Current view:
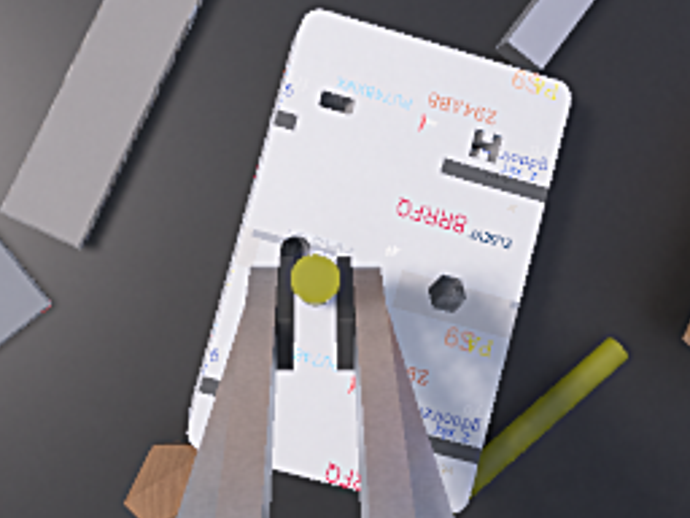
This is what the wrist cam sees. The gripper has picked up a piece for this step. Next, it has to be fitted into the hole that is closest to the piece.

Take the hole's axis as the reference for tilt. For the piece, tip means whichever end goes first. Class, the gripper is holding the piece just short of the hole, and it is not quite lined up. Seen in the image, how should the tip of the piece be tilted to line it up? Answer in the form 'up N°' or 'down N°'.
up 5°
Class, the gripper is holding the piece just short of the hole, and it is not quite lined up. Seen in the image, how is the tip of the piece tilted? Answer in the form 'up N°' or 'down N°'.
down 5°
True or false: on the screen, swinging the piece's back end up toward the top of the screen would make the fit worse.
True
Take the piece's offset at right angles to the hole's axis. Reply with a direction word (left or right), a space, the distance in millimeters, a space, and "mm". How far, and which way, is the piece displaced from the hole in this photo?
right 3.8 mm
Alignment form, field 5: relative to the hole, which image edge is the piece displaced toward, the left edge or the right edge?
Right edge
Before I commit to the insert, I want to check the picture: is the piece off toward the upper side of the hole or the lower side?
It's off toward the lower side in the picture.
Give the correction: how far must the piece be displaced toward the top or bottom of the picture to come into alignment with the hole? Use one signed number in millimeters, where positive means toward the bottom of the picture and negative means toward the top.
-7.9 mm
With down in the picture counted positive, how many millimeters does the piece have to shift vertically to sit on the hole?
-7.9 mm
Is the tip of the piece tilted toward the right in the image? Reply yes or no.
yes
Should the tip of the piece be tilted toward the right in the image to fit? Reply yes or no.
no
